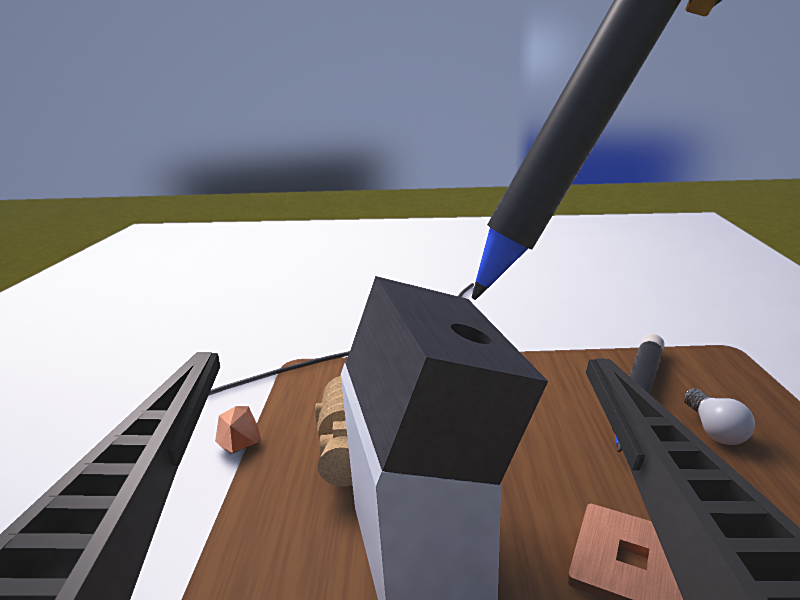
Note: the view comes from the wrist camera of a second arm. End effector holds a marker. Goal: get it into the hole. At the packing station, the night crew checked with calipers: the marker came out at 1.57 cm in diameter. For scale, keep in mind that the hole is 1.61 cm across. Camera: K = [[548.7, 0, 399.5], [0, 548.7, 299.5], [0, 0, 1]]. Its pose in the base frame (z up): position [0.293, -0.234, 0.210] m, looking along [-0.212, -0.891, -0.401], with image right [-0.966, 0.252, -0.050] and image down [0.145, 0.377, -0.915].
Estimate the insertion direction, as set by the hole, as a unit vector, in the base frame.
[0.38, 0.00, -0.92]
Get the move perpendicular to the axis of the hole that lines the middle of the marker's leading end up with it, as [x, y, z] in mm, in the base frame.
[-16.1, -23.4, -6.6]
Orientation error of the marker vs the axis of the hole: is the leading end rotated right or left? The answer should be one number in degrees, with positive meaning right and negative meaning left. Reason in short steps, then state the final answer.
Leading end at x=473, y=298
50 mm back along its center line: x=558, y=152
If it were straight, that would be at x=536, y=142
The difference has a component of 24.6 px right
At about 3.49 px/mm, that's 24.6 / 3.49 = 7.0 mm
Its rear end leans asin(7.0 / 50) = 8° that way, so its leading end points left
Final answer: -8
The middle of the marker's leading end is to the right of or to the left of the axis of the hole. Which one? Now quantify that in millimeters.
left, 3.7 mm
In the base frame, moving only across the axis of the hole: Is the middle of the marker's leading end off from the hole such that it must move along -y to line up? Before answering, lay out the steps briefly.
Move right ≈ 3.7 mm, along [-0.81, 0.49, -0.33]
Move to the far side ≈ 28.9 mm, along [-0.45, -0.87, -0.19]
y: 3.7 × 0.49 + 28.9 × -0.87 = -23.3 mm
Final answer: yes
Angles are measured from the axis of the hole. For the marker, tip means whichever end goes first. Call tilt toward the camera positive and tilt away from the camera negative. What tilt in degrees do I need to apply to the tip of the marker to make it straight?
-3°
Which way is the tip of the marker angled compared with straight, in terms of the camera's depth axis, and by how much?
Toward the camera, 3°
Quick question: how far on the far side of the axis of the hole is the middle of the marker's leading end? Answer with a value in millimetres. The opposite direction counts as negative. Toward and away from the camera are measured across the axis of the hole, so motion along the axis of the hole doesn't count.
-28.9
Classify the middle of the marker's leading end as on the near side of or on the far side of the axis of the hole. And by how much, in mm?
near side, 28.9 mm
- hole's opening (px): x=471, y=333
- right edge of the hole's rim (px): x=491, y=341
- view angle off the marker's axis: 79°
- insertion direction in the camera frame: [-0.32, 0.90, 0.29]
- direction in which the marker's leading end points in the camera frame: [-0.46, 0.85, 0.25]
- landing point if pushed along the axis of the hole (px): x=451, y=354
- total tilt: 9°
